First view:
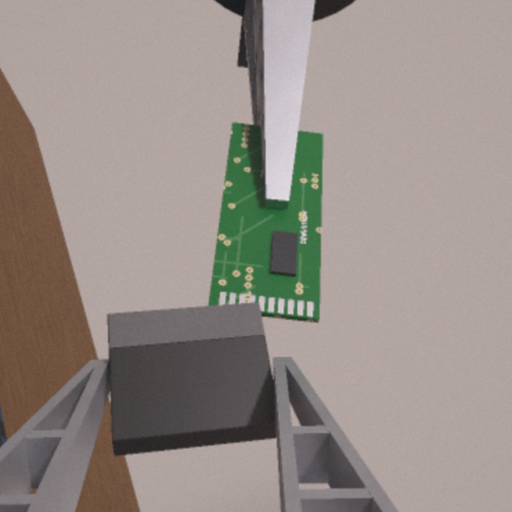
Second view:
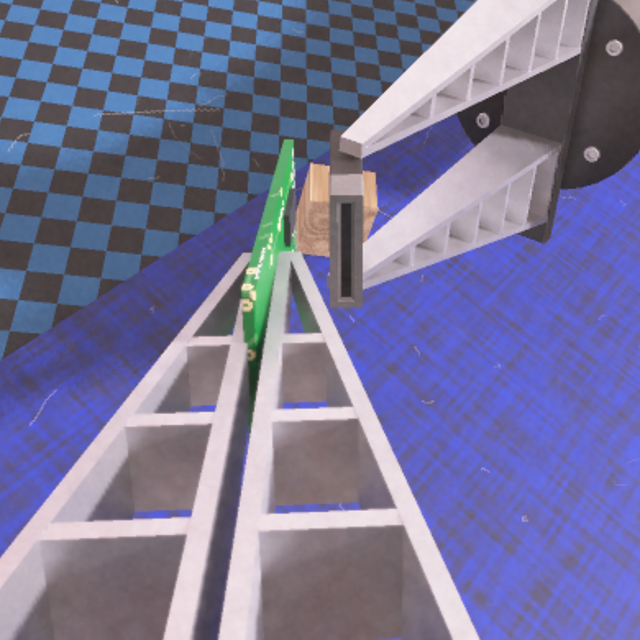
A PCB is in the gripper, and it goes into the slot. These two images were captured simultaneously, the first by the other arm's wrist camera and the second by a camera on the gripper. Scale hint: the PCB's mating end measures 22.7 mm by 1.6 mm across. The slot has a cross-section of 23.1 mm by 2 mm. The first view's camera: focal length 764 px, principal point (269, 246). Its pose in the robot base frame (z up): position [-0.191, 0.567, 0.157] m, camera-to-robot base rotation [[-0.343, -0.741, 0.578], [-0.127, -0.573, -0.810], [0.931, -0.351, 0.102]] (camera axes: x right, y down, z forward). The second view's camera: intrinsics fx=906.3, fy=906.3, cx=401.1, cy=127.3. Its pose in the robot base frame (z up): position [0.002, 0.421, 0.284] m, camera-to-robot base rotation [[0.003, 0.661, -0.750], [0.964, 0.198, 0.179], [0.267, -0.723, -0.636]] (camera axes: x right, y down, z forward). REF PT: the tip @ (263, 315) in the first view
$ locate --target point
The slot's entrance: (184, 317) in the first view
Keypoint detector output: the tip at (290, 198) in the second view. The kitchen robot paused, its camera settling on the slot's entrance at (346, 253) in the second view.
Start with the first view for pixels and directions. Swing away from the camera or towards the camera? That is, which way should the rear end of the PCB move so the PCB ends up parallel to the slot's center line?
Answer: Towards
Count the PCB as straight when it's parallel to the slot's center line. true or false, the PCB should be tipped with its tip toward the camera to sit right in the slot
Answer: false
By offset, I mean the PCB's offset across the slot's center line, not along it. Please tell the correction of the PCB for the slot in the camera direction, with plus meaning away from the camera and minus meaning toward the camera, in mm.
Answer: -12 mm
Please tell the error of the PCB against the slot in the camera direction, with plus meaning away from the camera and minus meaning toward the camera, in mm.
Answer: +12 mm
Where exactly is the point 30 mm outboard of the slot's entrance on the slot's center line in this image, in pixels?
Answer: (171, 194)
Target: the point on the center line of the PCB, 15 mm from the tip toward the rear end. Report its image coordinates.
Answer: (267, 257)
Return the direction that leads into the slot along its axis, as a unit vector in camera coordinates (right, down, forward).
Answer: [0.16, 0.79, -0.59]
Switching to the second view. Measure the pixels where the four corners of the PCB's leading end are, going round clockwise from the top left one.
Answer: (284, 138), (293, 138), (297, 256), (288, 256)
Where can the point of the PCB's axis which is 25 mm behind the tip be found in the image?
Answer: (277, 261)
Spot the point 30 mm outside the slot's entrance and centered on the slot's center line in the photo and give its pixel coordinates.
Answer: (346, 367)
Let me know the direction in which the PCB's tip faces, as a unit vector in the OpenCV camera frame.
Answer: [-0.03, -0.31, 0.95]
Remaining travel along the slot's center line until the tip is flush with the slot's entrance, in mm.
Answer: 5 mm
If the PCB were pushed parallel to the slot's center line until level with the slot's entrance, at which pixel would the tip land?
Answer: (292, 182)
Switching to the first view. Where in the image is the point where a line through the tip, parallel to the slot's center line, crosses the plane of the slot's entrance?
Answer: (267, 336)
